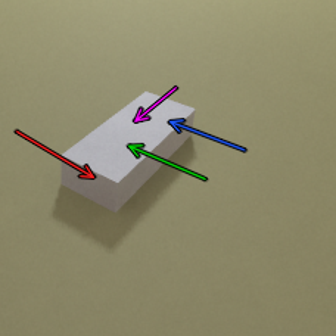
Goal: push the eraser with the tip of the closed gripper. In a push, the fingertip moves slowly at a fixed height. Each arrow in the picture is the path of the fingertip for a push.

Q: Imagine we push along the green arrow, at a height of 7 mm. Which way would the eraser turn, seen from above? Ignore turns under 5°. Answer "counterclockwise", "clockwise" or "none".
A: clockwise
